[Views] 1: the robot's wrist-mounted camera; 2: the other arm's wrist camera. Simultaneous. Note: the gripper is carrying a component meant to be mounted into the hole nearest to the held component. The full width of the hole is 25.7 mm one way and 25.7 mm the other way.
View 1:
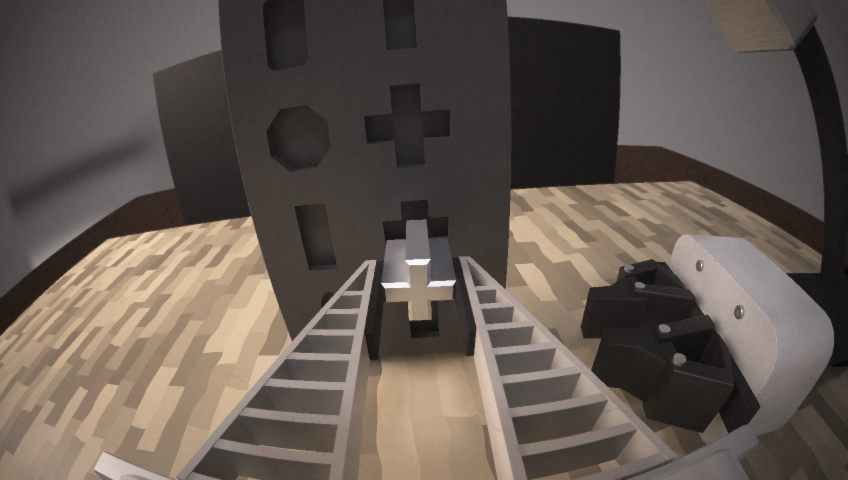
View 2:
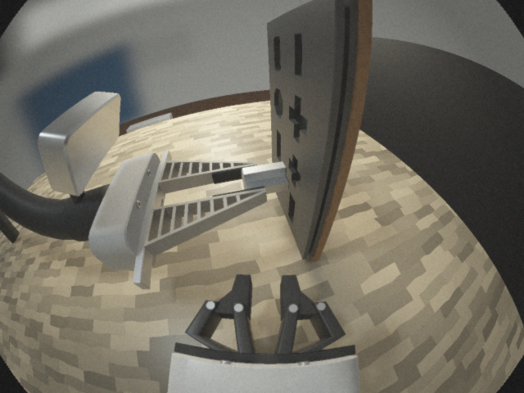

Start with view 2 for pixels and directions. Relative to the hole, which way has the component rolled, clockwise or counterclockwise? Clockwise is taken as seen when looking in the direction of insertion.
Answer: Clockwise
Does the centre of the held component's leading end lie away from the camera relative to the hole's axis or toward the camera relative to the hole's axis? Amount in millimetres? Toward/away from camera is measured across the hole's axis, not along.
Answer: Away, 2 mm
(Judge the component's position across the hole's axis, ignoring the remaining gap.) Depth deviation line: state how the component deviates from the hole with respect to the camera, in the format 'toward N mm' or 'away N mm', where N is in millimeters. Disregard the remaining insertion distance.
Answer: away 2 mm
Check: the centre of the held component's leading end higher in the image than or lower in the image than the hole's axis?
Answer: Lower
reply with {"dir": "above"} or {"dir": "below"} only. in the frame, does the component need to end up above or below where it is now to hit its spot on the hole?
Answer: {"dir": "above"}
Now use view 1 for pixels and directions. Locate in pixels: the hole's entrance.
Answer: [416, 231]
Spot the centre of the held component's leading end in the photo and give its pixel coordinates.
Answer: [417, 246]
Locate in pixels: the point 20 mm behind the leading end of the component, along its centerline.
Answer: [418, 273]
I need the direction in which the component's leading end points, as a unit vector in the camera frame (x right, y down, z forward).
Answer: [-0.03, -0.44, 0.90]
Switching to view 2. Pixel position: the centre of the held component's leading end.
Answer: [285, 176]
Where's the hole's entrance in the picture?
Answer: [294, 171]
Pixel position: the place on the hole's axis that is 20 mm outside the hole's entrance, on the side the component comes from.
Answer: [268, 176]
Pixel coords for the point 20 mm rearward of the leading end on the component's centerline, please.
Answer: [258, 180]
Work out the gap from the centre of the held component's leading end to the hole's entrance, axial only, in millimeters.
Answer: 7 mm
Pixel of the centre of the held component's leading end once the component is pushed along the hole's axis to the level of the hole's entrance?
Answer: [294, 174]
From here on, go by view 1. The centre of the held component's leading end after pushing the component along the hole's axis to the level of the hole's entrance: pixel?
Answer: [416, 237]
